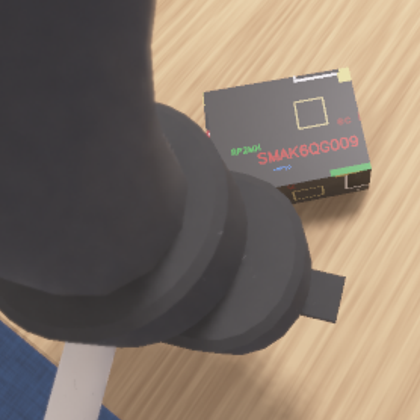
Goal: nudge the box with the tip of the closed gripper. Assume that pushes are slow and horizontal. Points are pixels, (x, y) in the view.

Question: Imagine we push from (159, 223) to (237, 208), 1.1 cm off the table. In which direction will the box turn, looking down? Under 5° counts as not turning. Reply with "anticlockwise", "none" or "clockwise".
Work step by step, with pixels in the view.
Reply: In the view, it goes mostly right.
The center of mass is at (287, 141). Projected to the push's height, it's at (288, 147).
The push's line passes below the center of mass.
Pushing right, below the center of mass, turns it counterclockwise.
Answer: anticlockwise
